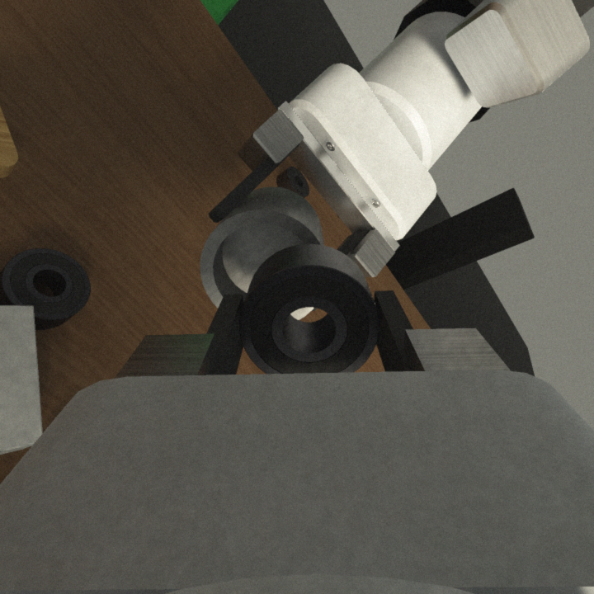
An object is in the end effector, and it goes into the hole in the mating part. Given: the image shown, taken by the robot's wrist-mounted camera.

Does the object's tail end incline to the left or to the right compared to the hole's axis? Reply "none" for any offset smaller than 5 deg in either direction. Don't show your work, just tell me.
none
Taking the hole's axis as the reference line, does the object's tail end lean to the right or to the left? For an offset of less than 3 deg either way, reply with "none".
none
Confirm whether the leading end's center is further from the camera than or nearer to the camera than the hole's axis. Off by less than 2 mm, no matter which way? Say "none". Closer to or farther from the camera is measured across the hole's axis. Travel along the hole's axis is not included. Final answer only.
Nearer
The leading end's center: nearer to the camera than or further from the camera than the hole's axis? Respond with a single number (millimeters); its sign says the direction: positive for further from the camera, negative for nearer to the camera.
-3.3
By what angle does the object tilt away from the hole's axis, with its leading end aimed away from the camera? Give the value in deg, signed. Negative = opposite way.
0
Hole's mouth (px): (263, 273)
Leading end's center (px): (308, 302)
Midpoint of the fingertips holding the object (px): (308, 310)
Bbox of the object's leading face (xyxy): [248, 243, 369, 352]
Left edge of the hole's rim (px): (213, 267)
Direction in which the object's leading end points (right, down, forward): [0.01, -0.42, 0.91]
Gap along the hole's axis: 28.4 mm
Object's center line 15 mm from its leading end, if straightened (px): (309, 323)
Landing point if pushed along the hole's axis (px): (307, 271)
